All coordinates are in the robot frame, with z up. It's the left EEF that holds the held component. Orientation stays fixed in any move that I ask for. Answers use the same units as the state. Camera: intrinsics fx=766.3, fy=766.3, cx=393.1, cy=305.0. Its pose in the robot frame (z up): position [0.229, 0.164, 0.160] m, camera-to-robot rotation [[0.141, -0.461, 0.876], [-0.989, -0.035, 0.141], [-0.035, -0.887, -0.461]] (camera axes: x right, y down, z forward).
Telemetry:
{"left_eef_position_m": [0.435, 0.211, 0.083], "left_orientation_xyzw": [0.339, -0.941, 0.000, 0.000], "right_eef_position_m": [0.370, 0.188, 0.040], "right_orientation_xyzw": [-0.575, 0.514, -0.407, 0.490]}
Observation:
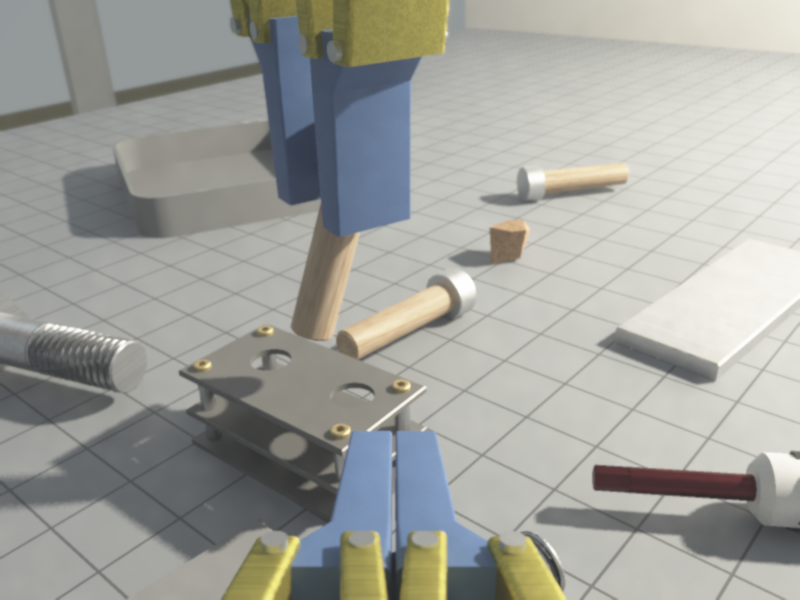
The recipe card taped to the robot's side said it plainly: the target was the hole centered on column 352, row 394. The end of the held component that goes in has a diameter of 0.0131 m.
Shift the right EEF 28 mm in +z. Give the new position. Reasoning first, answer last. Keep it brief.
Now at [0.370, 0.188, 0.040]
Move by [0.000, 0.000, 0.028]
x: 0.370 + 0.000 = 0.370
y: 0.188 + 0.000 = 0.188
z: 0.040 + 0.028 = 0.068
So: [0.370, 0.188, 0.068]
